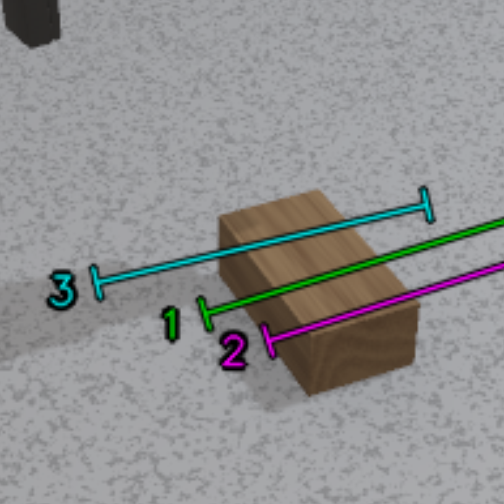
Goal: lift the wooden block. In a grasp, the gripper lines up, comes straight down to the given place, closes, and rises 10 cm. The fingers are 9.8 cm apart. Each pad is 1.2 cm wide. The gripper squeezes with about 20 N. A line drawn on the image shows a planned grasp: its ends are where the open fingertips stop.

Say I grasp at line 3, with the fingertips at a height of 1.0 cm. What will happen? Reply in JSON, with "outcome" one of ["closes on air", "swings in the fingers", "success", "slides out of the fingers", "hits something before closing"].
{"outcome": "success"}
